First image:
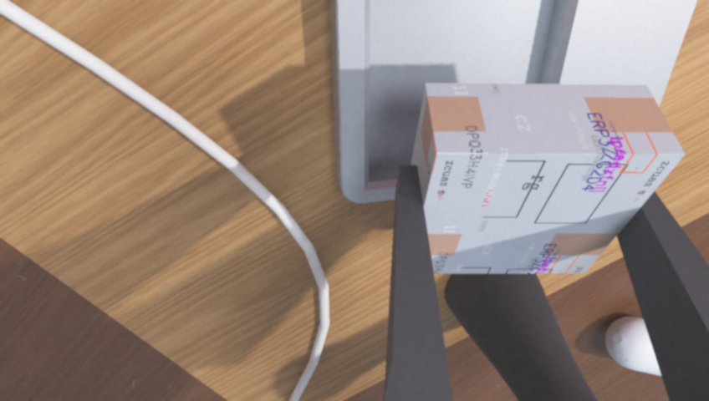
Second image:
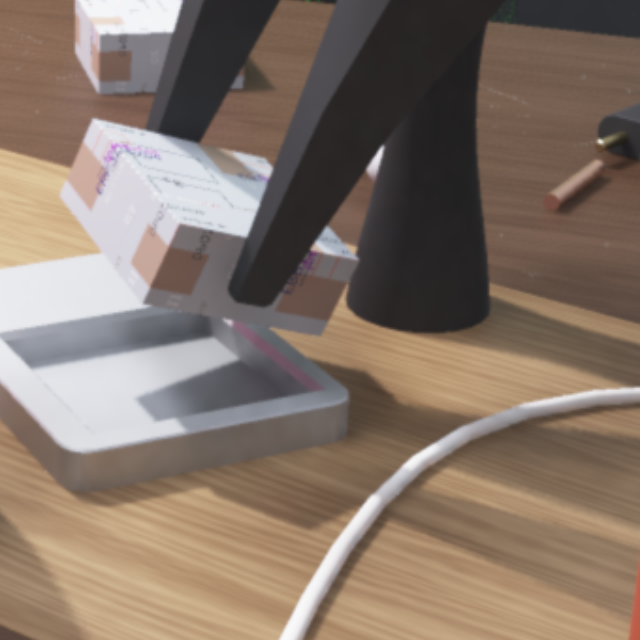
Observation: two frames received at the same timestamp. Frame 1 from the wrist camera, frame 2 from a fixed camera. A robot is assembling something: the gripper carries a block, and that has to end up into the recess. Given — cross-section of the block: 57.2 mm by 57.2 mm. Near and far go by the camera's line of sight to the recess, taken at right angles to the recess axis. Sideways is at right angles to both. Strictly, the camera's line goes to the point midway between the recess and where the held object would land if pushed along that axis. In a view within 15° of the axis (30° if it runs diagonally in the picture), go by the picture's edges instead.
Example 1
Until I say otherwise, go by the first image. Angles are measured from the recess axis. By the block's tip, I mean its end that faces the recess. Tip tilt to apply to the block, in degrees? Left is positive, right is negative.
+21°
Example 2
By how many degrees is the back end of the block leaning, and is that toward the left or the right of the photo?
21°, toward the left.
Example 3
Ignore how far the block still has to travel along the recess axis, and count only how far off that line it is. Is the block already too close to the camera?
No
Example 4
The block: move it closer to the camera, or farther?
Closer
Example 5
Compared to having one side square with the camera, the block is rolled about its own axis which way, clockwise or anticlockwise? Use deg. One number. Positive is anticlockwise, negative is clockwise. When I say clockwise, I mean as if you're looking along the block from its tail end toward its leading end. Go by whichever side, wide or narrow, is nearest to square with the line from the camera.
-24
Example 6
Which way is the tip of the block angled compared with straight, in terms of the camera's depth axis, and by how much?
Toward the camera, 8°
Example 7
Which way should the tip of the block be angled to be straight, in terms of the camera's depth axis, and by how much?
Away from the camera, 8°
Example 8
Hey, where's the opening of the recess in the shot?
(464, 93)
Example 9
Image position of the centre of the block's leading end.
(506, 158)
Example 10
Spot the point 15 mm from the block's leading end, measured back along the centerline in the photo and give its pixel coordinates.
(517, 197)
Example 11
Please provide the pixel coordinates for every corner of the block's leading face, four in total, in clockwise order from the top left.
(425, 82), (646, 84), (565, 212), (402, 212)
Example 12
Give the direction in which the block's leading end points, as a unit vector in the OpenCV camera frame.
[-0.02, -0.80, 0.59]
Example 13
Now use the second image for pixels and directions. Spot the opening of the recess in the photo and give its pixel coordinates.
(155, 360)
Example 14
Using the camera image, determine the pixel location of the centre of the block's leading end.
(188, 265)
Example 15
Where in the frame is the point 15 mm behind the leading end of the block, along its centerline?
(211, 217)
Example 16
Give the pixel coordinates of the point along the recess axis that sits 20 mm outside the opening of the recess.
(157, 292)
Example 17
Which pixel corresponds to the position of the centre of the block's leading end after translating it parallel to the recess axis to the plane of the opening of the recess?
(185, 345)
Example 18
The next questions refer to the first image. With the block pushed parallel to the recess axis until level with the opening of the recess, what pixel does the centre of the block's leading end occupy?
(475, 124)
